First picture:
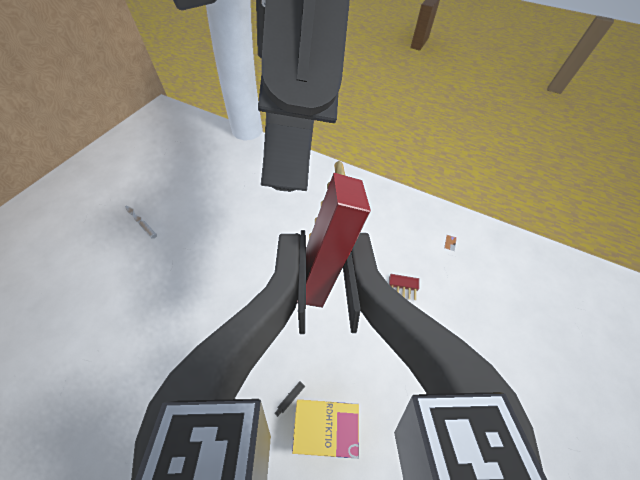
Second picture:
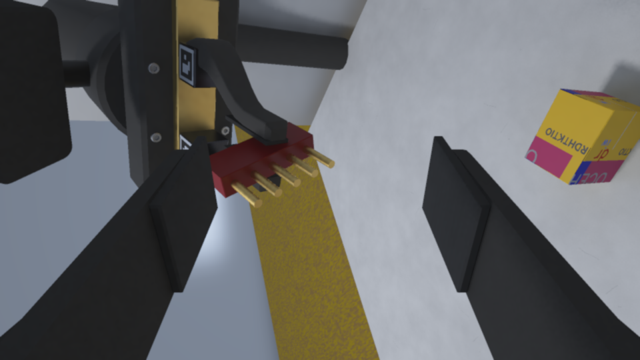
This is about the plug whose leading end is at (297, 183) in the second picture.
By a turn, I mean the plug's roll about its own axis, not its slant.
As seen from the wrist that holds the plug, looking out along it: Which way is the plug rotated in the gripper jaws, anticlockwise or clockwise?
Clockwise

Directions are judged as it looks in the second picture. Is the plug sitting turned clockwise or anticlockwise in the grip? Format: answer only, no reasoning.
Anticlockwise

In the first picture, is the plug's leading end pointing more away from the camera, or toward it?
Away
